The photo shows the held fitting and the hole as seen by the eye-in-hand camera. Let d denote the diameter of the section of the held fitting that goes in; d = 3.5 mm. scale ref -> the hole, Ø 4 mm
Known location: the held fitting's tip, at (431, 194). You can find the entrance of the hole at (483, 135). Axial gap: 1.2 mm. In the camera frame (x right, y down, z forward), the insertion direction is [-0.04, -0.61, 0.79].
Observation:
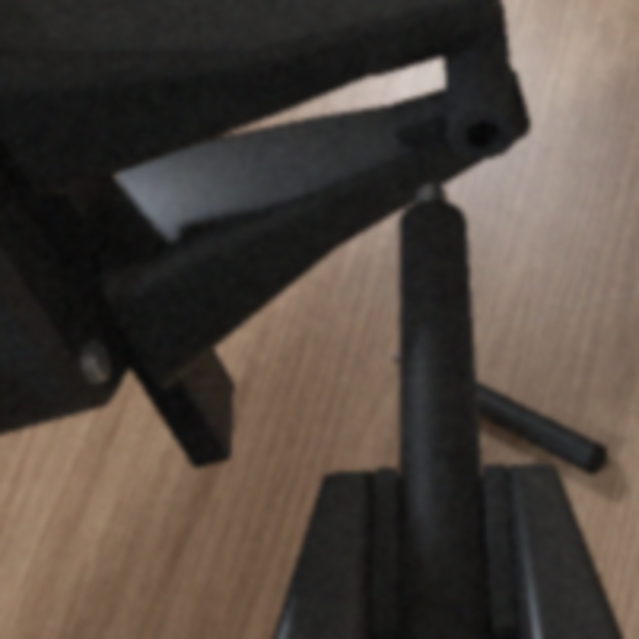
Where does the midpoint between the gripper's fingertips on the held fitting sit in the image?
(440, 481)
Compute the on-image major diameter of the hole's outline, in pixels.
36 px
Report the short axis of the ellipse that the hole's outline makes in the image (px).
27 px
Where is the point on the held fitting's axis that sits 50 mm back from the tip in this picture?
(444, 602)
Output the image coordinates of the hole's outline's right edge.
(501, 134)
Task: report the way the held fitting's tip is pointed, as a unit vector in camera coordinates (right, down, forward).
[-0.04, -0.61, 0.79]
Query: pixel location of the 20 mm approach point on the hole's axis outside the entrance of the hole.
(493, 265)
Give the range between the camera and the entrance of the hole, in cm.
14.5 cm
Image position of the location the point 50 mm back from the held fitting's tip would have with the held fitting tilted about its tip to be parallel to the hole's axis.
(444, 602)
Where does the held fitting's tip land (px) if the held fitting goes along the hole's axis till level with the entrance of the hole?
(431, 188)
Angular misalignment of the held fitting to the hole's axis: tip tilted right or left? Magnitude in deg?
0°
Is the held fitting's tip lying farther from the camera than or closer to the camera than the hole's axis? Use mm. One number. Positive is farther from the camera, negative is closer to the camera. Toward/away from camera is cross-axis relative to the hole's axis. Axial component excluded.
7.5
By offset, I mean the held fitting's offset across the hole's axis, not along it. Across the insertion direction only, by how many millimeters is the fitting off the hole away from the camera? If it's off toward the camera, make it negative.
+7.5 mm
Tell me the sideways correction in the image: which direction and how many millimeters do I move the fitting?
Right, 6.1 mm
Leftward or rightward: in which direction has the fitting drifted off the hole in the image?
Leftward
